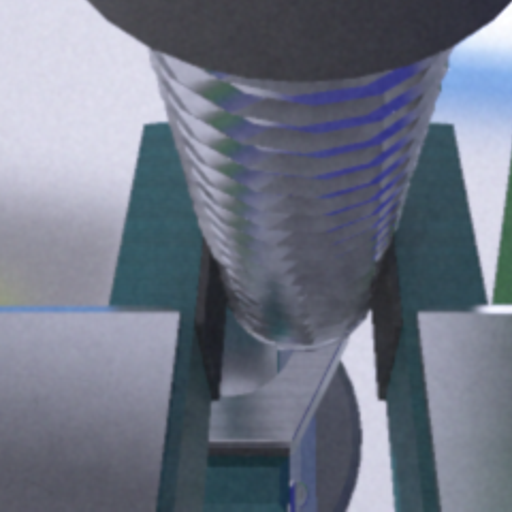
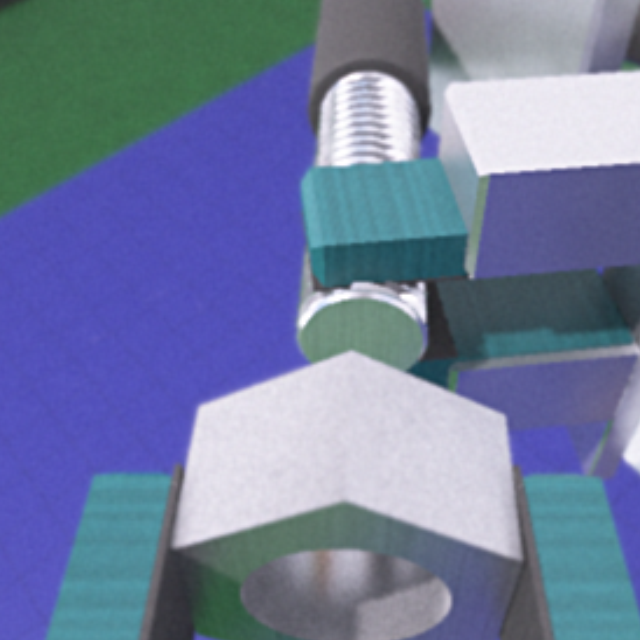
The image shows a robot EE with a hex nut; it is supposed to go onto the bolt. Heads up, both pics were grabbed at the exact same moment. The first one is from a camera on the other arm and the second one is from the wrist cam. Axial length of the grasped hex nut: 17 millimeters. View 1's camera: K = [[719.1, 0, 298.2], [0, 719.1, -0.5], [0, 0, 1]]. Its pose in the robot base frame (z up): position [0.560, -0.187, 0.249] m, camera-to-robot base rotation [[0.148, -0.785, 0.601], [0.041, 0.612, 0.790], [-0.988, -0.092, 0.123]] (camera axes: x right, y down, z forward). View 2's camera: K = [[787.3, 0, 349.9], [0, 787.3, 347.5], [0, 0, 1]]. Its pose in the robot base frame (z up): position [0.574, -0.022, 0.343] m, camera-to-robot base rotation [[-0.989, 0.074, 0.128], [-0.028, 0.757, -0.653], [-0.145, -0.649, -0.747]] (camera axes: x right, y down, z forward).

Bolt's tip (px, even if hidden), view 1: (299,265)
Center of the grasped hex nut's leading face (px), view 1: (232,319)
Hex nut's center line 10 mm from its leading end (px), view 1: (237,334)
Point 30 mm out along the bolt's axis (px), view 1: (299,326)
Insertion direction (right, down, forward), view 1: [0.00, -0.61, -0.79]
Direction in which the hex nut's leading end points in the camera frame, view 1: [0.00, -0.61, -0.79]
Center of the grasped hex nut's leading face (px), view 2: (351,459)
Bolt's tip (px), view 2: (361,342)
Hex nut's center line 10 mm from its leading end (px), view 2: (347,538)
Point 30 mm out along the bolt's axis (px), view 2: (355,521)
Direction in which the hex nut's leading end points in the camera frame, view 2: [0.03, -0.73, 0.68]
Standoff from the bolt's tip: 28.0 mm
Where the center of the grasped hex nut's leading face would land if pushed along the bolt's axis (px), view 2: (358,291)
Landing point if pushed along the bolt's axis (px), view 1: (216,260)
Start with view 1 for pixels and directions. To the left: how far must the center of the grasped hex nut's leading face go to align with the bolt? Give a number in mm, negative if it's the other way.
-9.9
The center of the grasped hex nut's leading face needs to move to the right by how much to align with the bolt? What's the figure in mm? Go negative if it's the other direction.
+9.9
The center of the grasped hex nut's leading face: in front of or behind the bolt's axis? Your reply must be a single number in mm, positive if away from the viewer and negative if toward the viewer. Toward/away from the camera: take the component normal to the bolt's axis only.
+2.4
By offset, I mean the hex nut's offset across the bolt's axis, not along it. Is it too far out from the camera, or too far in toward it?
Too far out from the camera, 2.4 mm.
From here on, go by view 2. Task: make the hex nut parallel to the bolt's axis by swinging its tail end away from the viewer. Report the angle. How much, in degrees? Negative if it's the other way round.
0
